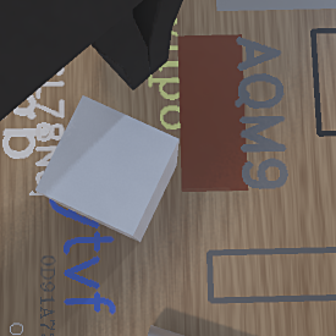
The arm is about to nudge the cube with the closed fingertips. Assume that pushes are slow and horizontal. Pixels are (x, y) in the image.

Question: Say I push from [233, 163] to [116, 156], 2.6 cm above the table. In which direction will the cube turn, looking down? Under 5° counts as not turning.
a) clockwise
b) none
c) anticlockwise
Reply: c
